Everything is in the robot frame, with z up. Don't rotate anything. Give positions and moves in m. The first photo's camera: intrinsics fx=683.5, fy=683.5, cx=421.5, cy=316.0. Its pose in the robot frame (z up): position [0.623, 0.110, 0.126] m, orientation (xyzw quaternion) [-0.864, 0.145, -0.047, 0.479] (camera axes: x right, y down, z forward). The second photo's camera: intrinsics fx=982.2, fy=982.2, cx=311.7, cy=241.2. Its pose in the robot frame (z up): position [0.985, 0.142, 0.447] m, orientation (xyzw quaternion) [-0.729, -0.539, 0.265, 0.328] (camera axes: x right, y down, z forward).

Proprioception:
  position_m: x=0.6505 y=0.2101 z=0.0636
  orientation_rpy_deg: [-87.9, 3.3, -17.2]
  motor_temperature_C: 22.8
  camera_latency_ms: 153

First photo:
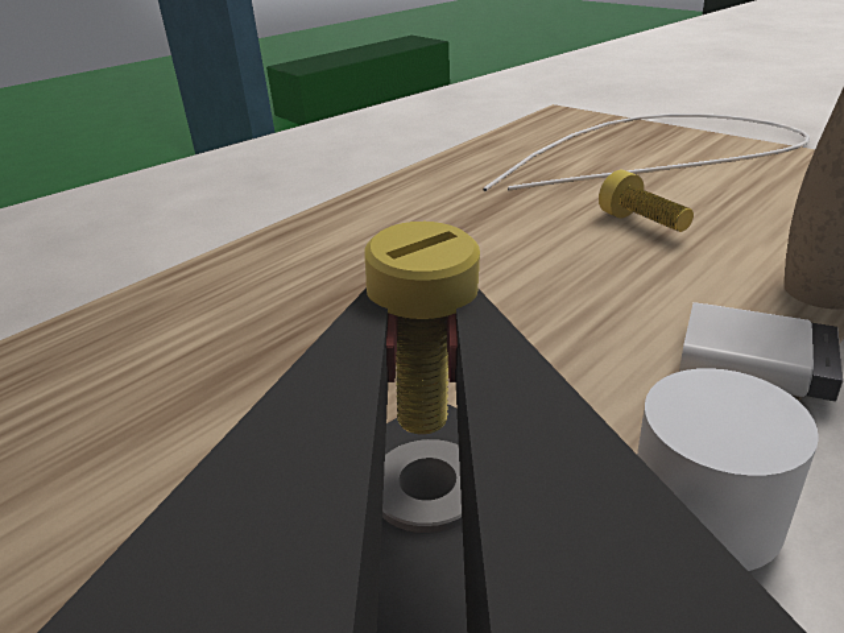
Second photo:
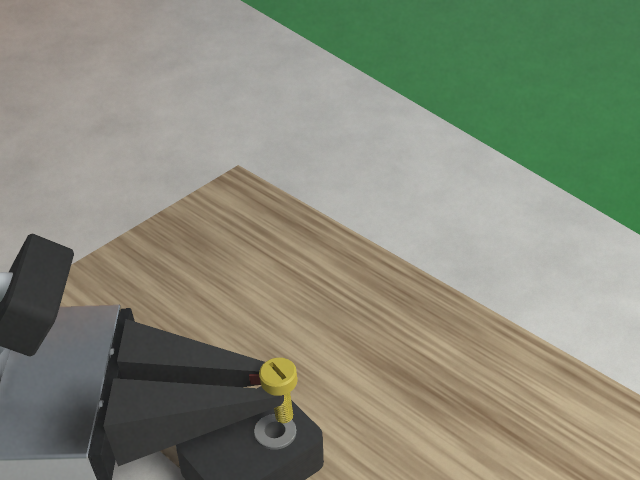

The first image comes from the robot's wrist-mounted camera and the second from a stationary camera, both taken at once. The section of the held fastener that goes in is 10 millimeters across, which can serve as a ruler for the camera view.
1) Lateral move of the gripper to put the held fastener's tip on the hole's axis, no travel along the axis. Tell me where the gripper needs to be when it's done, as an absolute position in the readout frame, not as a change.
x=0.6493 y=0.2046 z=0.0636
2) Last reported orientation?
[-87.9, 3.3, -17.2]
